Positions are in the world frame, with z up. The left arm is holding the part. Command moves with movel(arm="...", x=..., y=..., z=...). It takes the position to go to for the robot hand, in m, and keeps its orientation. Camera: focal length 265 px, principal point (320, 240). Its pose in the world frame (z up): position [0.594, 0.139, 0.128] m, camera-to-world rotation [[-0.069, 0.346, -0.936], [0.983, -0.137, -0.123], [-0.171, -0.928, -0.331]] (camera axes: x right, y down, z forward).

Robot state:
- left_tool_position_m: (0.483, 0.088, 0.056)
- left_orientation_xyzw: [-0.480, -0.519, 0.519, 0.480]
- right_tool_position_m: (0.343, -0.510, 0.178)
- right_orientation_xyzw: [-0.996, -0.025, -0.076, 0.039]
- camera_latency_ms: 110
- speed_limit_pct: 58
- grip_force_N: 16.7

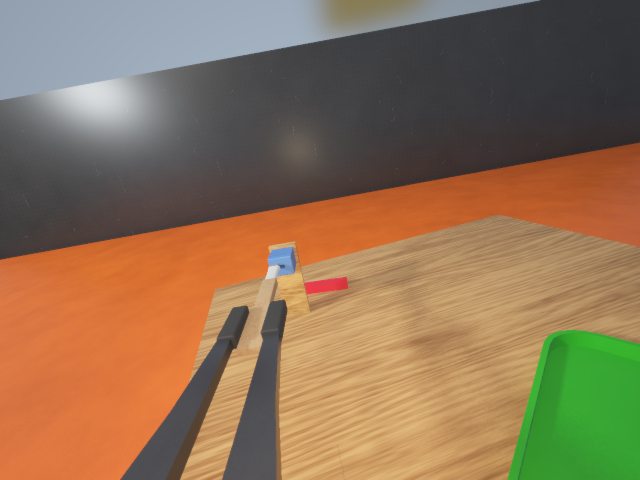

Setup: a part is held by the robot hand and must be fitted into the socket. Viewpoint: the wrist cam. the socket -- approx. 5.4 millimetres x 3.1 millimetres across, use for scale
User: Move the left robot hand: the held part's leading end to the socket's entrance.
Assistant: movel(arm="left", x=0.483, y=0.091, z=0.053)
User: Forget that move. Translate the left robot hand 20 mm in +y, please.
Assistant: movel(arm="left", x=0.483, y=0.108, z=0.056)
